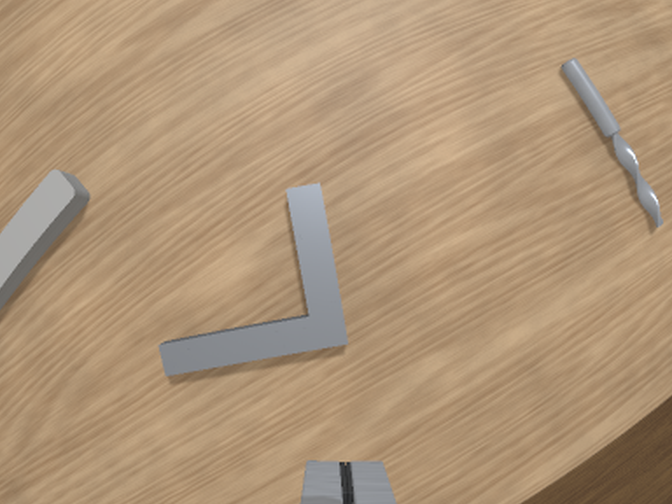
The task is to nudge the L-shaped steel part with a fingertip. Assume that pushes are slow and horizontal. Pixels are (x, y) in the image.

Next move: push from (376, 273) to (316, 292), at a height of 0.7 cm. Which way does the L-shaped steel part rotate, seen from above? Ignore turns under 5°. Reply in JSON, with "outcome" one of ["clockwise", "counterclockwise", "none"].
{"outcome": "none"}
